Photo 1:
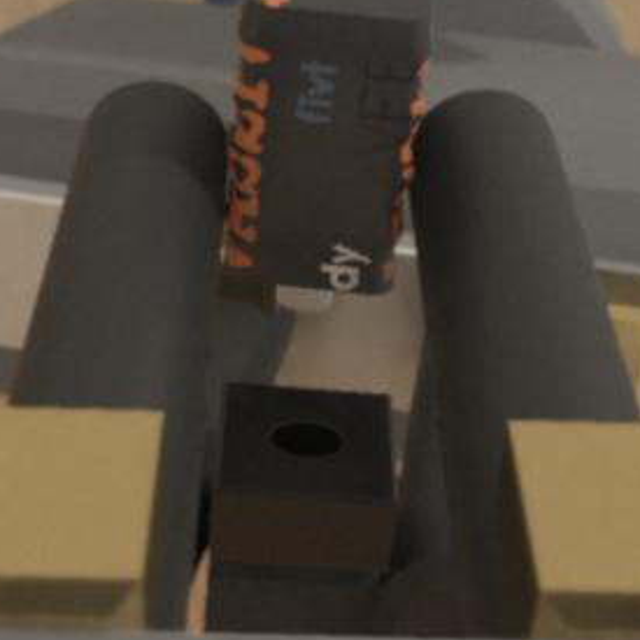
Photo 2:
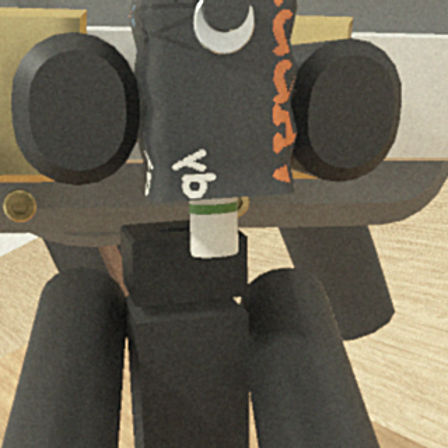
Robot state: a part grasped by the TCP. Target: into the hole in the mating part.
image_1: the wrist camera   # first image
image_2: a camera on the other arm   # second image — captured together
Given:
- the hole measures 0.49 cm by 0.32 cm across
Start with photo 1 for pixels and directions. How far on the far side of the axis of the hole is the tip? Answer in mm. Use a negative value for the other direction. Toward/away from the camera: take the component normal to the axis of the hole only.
14

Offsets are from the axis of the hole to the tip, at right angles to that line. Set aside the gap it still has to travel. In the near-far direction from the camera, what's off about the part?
It's too far from the camera.

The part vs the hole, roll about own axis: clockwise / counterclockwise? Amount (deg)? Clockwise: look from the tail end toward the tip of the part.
clockwise, 3 degrees

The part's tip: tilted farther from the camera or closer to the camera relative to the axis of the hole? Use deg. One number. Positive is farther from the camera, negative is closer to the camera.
0

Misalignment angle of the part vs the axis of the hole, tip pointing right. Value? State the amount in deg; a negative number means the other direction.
0

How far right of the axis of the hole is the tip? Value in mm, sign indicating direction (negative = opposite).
-1
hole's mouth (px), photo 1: (307, 437)
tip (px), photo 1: (303, 300)
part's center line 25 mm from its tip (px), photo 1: (337, 11)
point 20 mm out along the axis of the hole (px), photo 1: (337, 200)
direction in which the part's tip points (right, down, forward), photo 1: [-0.08, 0.82, 0.57]
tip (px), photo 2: (214, 253)
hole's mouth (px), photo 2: (180, 228)
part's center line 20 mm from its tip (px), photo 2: (208, 19)
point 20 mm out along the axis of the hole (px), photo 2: (172, 33)
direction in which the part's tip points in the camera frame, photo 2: [0.05, 0.94, 0.33]
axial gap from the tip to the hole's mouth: 0 mm
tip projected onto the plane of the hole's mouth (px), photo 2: (214, 255)
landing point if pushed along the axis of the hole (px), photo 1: (303, 302)
